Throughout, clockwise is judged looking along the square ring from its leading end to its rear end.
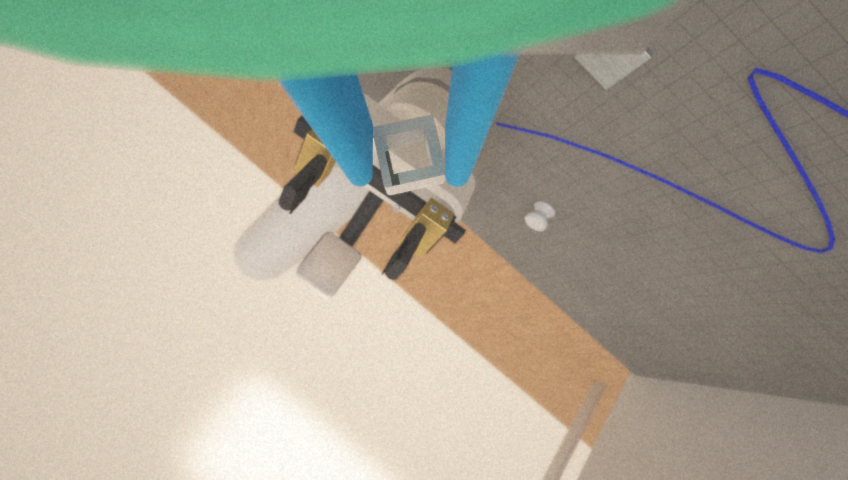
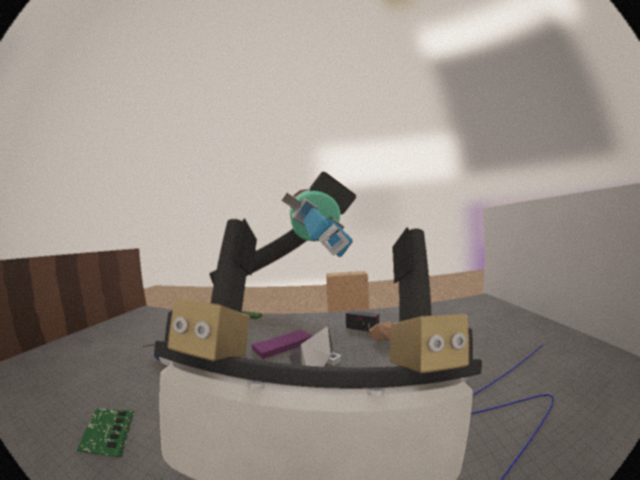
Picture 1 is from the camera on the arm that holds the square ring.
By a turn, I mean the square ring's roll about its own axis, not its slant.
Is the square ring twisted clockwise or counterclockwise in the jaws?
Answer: clockwise
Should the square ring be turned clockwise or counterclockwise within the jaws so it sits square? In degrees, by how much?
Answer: counterclockwise, 13°
